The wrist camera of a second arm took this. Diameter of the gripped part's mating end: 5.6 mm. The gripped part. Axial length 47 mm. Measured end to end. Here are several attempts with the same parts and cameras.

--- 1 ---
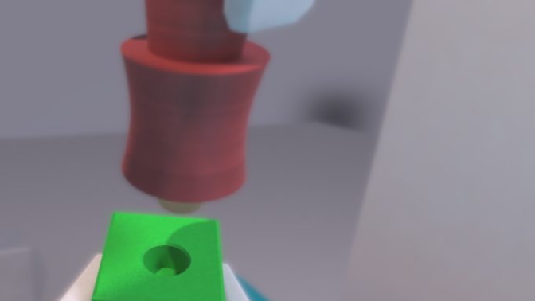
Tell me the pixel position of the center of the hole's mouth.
(165, 258)

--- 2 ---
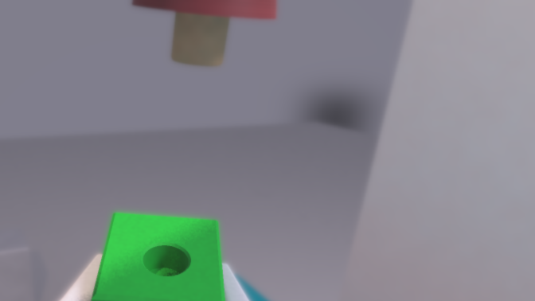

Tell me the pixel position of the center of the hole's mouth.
(165, 258)

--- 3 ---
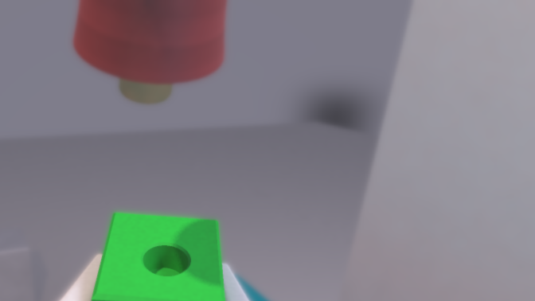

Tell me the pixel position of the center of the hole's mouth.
(165, 258)

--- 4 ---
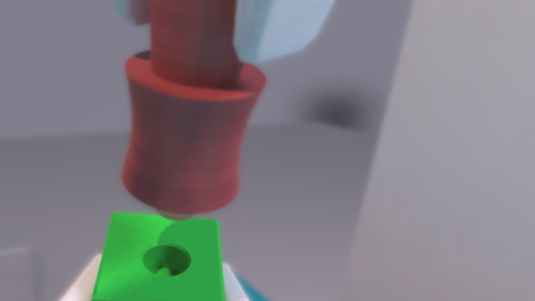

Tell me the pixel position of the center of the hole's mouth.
(165, 258)

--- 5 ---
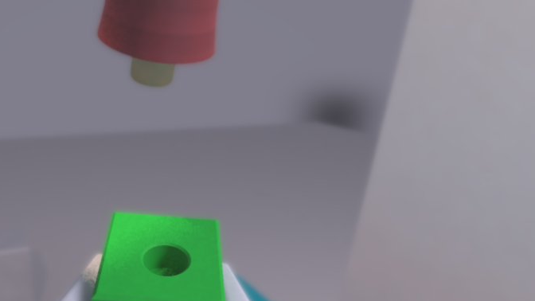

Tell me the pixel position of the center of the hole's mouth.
(165, 258)

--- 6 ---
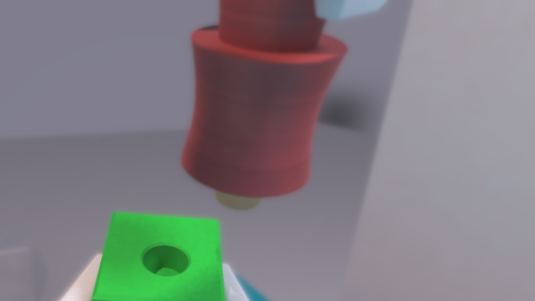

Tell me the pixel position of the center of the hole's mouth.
(165, 258)

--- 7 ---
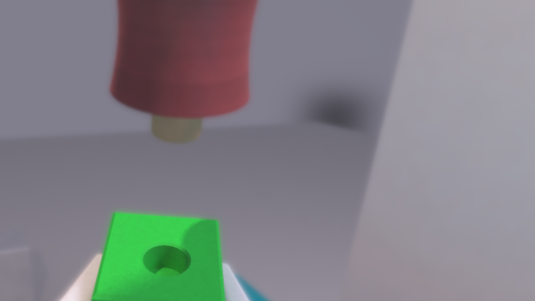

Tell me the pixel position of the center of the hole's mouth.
(165, 258)

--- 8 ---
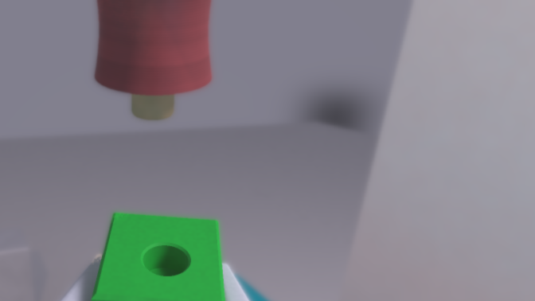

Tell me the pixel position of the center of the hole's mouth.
(165, 258)
